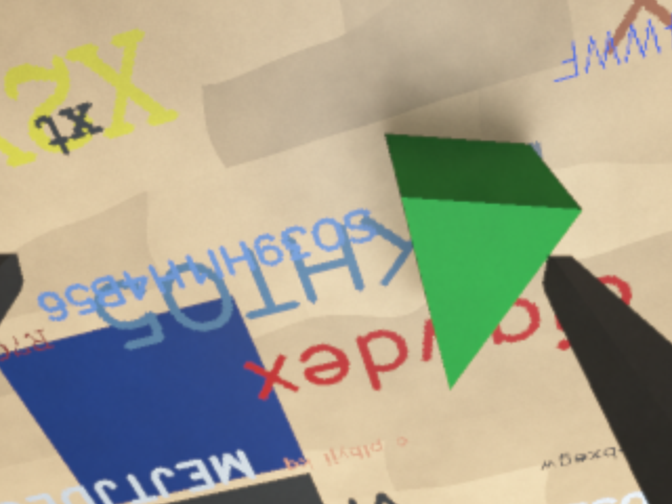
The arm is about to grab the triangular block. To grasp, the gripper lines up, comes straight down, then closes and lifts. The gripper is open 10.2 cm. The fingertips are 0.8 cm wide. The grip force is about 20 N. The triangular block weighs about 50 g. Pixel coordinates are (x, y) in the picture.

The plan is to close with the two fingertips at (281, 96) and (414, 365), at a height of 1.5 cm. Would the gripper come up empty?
Yes.
